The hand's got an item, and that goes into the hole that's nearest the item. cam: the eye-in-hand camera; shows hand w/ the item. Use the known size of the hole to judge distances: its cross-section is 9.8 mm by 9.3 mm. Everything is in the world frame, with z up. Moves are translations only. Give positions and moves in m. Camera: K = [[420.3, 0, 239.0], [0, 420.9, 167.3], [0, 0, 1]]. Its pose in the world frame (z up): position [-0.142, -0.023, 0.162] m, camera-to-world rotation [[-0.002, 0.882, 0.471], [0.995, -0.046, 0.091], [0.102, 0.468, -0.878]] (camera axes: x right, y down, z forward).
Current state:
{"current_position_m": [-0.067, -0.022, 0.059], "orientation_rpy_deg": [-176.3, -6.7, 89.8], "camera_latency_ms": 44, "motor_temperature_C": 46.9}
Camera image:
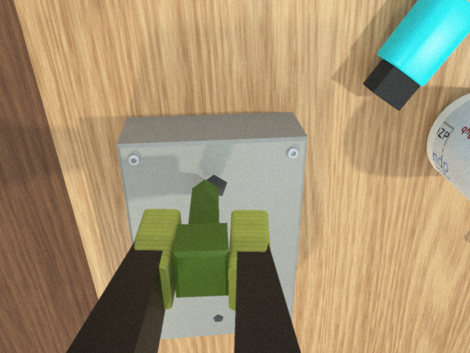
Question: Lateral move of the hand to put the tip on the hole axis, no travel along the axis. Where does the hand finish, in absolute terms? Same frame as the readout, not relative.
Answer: [-0.066, -0.019, 0.059]

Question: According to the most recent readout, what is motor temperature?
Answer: 46.9 C
